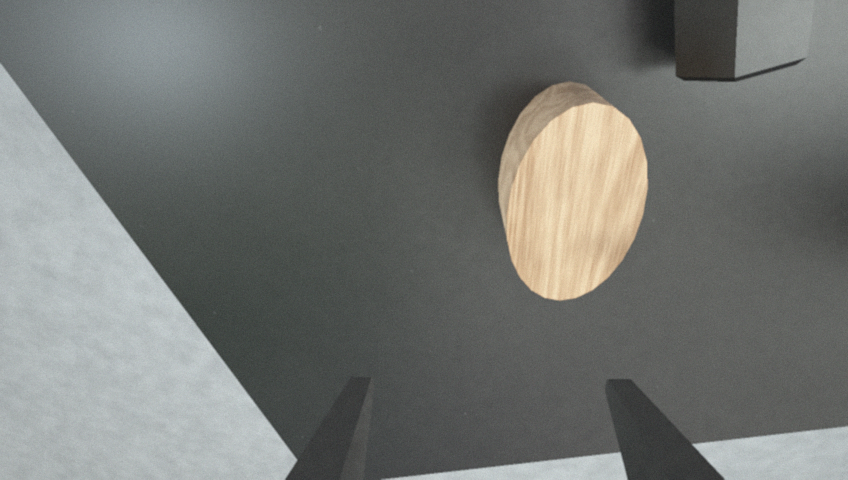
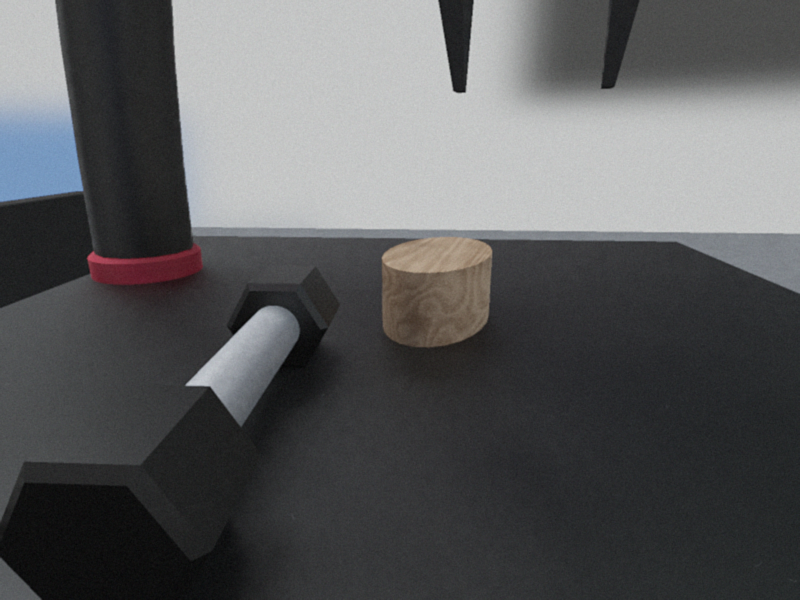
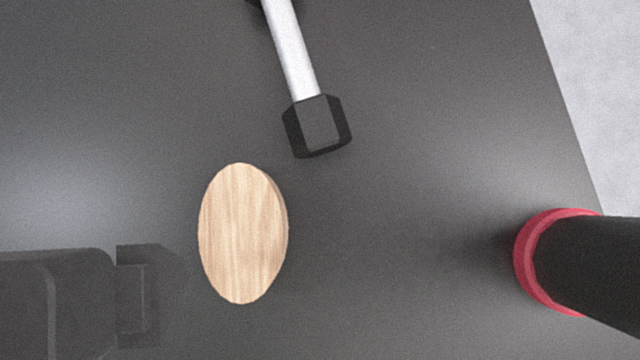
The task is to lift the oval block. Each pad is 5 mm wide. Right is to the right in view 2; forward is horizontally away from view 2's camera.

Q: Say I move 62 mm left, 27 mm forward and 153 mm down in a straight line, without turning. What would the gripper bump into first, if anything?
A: The oval block
